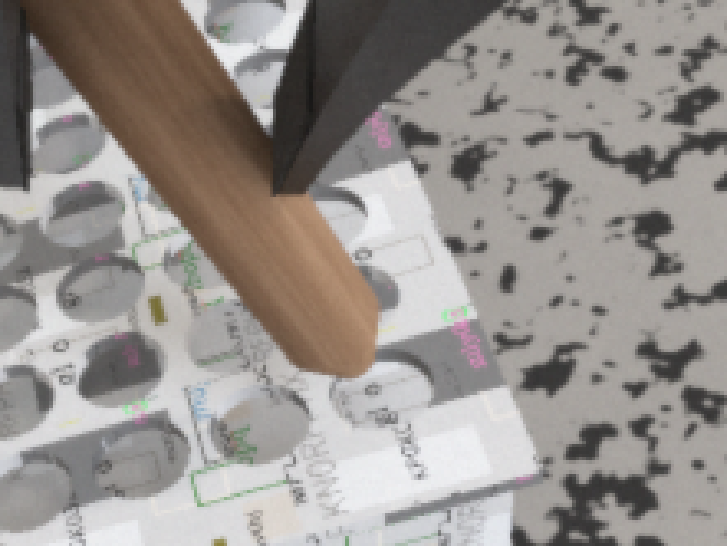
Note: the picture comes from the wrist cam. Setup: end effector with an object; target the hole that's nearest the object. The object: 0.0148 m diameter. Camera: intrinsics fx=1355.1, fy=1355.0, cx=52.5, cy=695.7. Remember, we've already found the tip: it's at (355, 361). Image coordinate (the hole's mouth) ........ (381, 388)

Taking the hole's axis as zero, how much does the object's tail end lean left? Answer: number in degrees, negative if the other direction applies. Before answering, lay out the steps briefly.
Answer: Tip at (355, 361)
50 mm back along its center line: (187, 130)
If it were straight, that would be at (330, 73)
The difference has a component of 147.9 px left
At about 8.65 px/mm, that's 147.9 / 8.65 = 17.1 mm
Its tail end leans asin(17.1 / 50) = 20° that way, so its tip points right
Answer: 20

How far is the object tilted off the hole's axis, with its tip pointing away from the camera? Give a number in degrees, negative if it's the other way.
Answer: 2

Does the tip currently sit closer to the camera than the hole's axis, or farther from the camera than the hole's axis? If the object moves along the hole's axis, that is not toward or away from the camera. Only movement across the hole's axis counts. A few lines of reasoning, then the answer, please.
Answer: Tip at (355, 361), hole at (381, 388)
Gap along the axis ≈ 10.4 mm
Pushed straight in, it lands at (360, 407)
Its miss has a component of 15.7 px closer to the camera
Scale that way ≈ 5.1 px/mm
Offset = 15.7 / 5.1 = 3.1 mm
Answer: closer
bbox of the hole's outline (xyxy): [329, 348, 434, 429]
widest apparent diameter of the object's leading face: 42 px
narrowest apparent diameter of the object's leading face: 29 px
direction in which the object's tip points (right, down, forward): [0.57, 0.38, 0.73]
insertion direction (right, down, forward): [0.25, 0.46, 0.85]
